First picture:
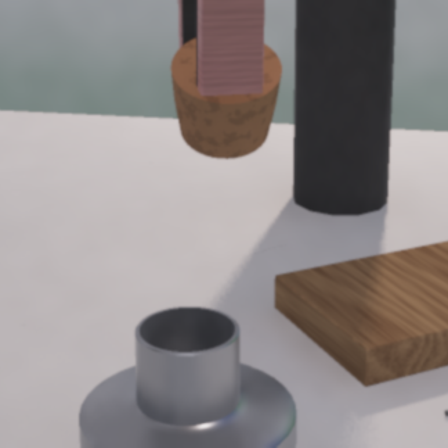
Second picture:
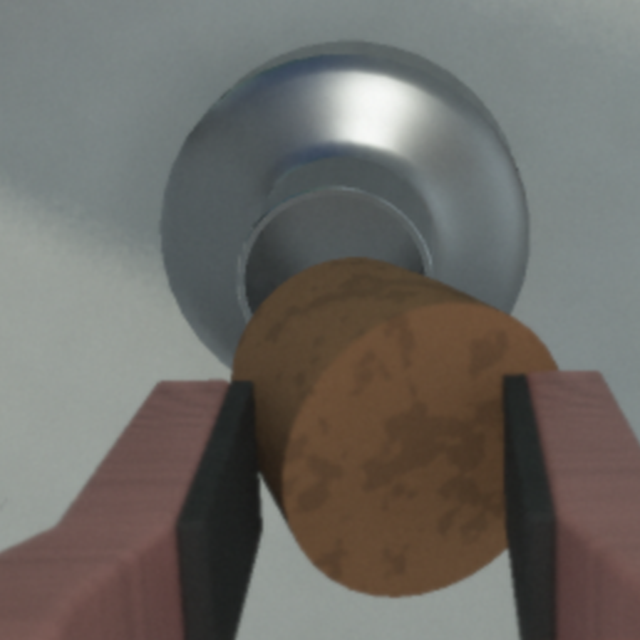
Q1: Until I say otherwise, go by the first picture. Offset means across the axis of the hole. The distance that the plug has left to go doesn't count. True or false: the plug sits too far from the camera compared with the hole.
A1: False

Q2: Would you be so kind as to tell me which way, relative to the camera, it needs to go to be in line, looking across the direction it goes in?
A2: Away from the camera

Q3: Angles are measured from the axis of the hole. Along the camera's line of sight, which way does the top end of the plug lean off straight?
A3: Toward the camera

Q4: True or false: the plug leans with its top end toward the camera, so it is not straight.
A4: True

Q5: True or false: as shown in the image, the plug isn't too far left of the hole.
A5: True

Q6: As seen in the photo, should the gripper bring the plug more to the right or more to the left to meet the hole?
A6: It should bring it more to the left.
